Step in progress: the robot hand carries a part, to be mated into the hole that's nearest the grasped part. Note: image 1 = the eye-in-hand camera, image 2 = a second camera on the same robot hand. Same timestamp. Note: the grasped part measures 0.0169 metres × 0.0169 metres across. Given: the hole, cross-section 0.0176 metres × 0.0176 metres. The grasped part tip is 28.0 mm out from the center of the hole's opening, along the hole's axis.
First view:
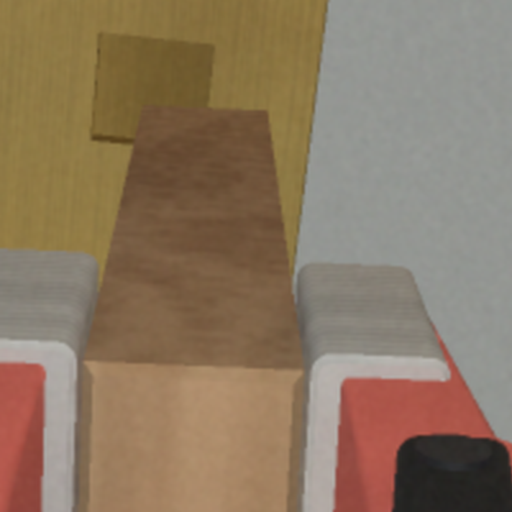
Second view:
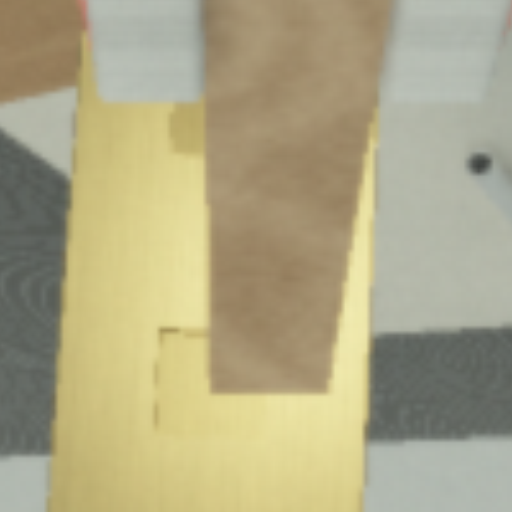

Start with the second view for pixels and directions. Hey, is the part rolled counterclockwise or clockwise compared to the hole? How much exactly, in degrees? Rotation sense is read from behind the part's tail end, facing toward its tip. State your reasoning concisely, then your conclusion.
Across its tip, its midline runs from (214, 341) to (321, 341)
Matched to the hole, that would run from (214, 338) to (321, 343)
So it's rolled about 3° counterclockwise
Final answer: 3° counterclockwise
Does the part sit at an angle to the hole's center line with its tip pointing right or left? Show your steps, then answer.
Tip at (267, 341)
50 mm back along its center line: (279, 170)
If it were straight, that would be at (263, 226)
The difference has a component of 15.5 px right
At about 8.66 px/mm, that's 15.5 / 8.66 = 1.8 mm
Its tail end leans asin(1.8 / 50) = 2° that way, so its tip points left
Final answer: left
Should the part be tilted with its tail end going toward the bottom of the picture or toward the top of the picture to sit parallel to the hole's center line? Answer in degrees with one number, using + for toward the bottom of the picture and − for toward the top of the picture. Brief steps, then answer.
Tip at (267, 341)
50 mm back along its center line: (279, 170)
If it were straight, that would be at (263, 226)
The difference has a component of 57.4 px toward the top of the picture
At about 8.23 px/mm, that's 57.4 / 8.23 = 7.0 mm
Its tail end leans asin(7.0 / 50) = 8° that way, so its tip points toward the bottom of the picture
Final answer: 8
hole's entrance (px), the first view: (152, 93)
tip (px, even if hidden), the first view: (202, 167)
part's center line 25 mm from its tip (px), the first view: (200, 214)
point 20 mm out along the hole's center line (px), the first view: (140, 138)
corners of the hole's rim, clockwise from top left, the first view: (99, 31), (215, 44), (203, 153), (90, 140)
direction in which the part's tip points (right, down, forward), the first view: [0.01, -0.18, 0.98]
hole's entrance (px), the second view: (211, 383)
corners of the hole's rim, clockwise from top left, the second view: (159, 328), (269, 332), (264, 440), (152, 435)
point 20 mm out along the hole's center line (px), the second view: (205, 351)
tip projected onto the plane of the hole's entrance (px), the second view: (269, 387)
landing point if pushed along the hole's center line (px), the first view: (212, 101)
